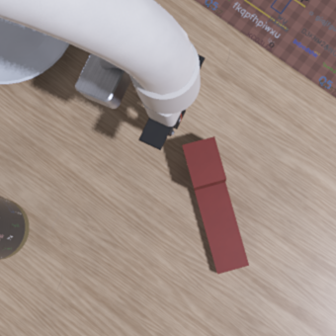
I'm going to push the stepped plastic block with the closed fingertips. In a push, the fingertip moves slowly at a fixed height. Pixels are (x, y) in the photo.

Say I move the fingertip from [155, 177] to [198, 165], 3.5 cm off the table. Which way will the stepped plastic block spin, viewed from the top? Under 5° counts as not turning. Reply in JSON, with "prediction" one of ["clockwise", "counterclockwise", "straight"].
{"prediction": "clockwise"}
